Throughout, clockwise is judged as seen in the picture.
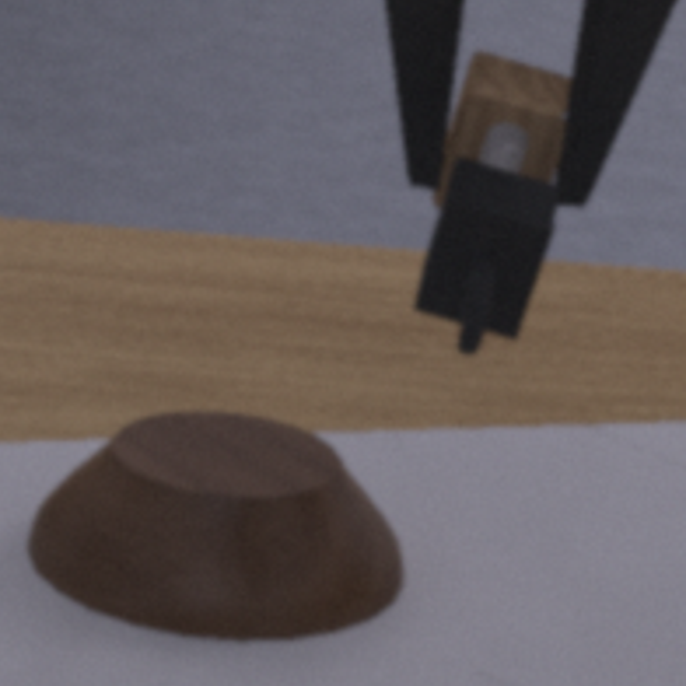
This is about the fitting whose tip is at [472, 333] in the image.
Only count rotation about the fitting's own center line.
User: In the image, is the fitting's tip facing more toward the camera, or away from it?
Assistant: toward
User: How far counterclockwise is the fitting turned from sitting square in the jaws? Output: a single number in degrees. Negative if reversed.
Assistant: -9
